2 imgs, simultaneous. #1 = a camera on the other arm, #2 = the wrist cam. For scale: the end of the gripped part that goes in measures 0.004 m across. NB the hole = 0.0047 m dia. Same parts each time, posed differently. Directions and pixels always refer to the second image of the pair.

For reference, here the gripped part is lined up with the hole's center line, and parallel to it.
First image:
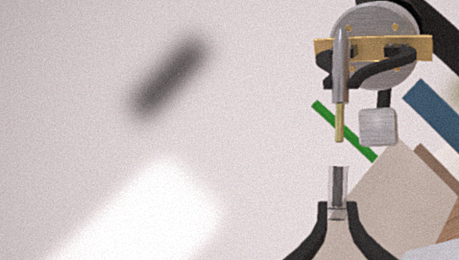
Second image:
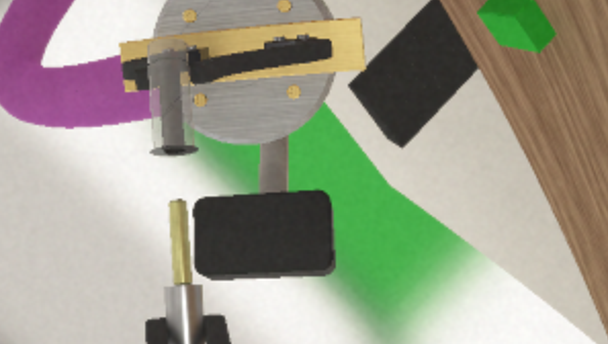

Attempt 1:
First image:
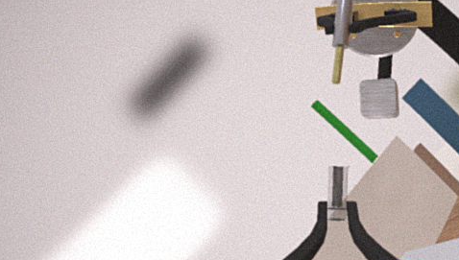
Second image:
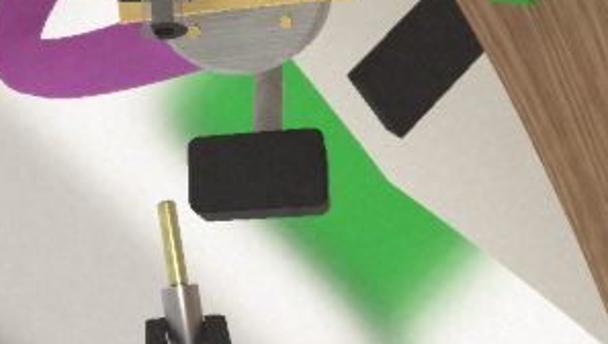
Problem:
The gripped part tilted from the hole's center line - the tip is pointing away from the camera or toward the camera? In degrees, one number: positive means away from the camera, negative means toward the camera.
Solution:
0

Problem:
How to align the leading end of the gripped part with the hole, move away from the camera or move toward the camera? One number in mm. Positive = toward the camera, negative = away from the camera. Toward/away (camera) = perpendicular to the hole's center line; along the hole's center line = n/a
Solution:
1.7

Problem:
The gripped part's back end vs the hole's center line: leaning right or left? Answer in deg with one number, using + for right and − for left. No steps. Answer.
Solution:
5
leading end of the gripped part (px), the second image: (165, 201)

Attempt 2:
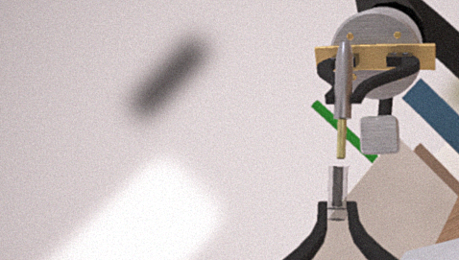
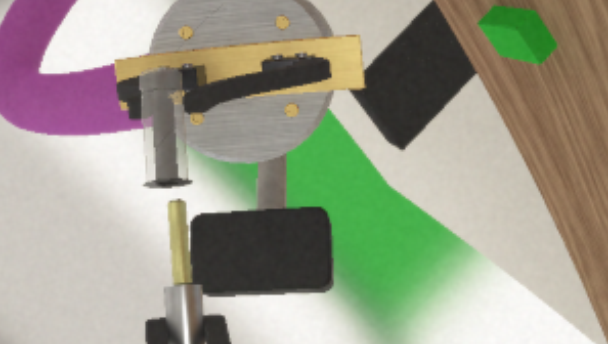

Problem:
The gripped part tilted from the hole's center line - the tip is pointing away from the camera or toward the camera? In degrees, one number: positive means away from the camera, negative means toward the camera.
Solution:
0

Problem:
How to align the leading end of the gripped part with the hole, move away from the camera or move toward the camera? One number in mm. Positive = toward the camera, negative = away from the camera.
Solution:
2.5

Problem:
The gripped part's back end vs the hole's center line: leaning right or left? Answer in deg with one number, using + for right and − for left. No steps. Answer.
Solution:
1
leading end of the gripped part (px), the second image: (176, 200)

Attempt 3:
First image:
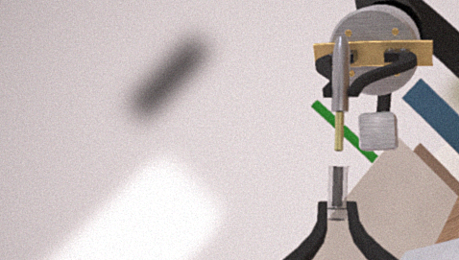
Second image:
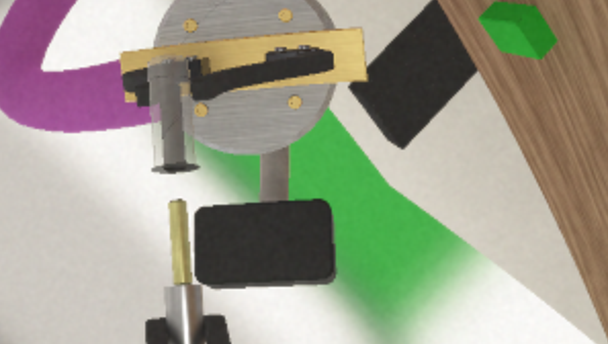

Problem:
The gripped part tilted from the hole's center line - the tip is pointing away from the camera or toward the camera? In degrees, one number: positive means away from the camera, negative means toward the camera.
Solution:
0

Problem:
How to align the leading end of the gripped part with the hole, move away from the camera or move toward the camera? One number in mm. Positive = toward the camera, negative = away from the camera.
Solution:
0.2

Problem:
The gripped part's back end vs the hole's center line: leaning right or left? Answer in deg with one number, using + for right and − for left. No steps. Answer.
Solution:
0
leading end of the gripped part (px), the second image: (177, 200)
